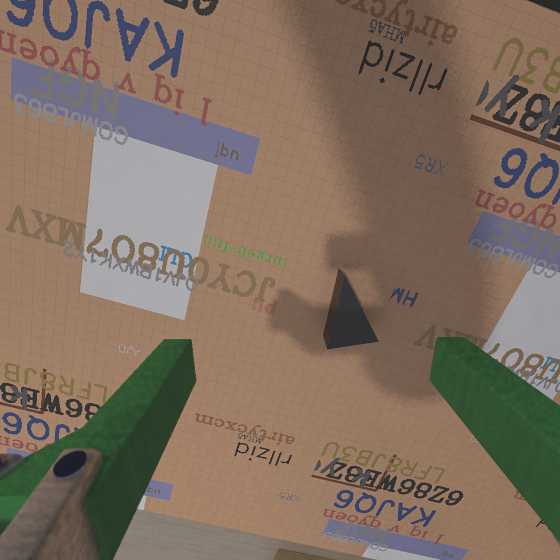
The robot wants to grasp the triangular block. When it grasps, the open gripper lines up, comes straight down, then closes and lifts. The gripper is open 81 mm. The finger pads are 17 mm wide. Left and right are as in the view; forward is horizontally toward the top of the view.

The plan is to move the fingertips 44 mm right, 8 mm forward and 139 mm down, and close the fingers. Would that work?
No.

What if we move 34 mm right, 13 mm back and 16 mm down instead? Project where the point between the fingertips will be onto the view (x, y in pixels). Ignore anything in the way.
(391, 366)

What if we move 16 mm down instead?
(308, 338)

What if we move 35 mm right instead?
(416, 360)

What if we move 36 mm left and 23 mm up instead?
(184, 410)

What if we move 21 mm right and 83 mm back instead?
(355, 530)

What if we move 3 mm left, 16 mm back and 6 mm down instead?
(301, 389)

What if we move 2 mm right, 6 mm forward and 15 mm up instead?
(325, 372)

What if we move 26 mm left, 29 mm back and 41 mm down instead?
(251, 364)
